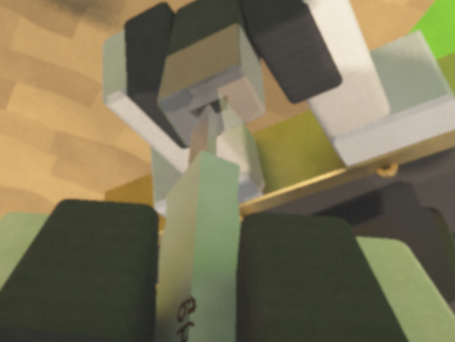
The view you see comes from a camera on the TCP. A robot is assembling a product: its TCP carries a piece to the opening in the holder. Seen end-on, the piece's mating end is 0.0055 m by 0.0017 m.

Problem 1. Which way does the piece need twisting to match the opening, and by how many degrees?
Clockwise, 34°
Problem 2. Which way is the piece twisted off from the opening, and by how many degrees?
Counterclockwise, 34°
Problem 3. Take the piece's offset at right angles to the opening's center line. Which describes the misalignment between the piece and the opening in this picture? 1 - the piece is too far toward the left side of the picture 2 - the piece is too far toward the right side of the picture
1
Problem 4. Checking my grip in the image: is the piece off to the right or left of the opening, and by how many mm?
Left, 0.6 mm
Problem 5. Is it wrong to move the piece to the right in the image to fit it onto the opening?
No
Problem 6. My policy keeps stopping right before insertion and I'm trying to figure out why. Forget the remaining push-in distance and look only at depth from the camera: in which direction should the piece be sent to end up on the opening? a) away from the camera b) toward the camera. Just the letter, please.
a
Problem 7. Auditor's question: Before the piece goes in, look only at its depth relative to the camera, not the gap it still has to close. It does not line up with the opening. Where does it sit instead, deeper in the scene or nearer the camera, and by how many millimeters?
Nearer the camera, 1.2 mm
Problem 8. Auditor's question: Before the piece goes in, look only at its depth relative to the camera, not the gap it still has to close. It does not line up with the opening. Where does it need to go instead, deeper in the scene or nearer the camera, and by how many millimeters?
Deeper in the scene, 1.2 mm
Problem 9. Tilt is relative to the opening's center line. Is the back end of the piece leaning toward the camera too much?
No
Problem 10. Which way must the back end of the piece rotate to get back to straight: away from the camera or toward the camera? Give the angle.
Toward the camera, 9°
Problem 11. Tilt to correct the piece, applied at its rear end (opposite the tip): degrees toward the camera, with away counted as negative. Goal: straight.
9°
